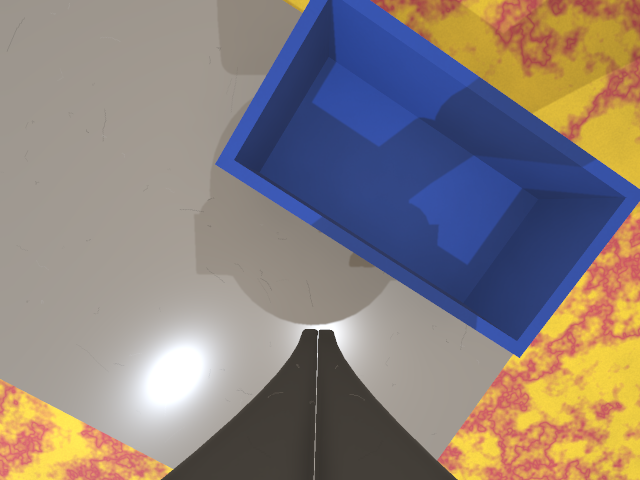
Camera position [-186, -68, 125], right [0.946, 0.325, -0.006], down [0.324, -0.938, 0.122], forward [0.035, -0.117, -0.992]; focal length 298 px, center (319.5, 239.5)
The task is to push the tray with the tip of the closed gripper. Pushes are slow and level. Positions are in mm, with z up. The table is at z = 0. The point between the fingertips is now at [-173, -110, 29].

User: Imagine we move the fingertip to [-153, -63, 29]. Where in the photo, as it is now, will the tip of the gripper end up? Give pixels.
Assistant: [425, 221]

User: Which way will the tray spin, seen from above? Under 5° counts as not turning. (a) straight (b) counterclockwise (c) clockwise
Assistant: b
